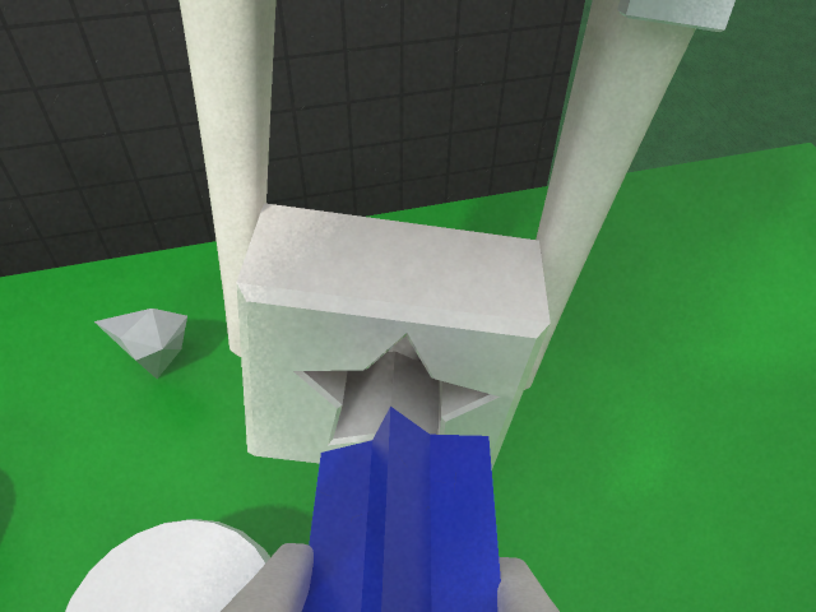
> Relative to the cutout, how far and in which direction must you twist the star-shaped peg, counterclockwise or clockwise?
Twist it 18° clockwise.
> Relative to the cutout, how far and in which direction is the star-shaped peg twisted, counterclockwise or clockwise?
It's twisted 18° counterclockwise.
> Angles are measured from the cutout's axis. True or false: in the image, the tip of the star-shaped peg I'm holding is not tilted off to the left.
False
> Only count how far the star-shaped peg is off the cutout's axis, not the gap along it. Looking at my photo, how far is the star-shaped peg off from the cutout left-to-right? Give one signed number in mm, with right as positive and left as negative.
+4.0 mm
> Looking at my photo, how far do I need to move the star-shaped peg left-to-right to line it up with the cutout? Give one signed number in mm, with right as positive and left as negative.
-4.0 mm
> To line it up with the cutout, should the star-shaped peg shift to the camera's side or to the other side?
the other side
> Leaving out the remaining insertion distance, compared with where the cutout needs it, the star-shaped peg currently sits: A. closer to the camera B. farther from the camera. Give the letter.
A
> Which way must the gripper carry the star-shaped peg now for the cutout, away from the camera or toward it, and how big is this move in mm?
Away from the camera, 2.5 mm.
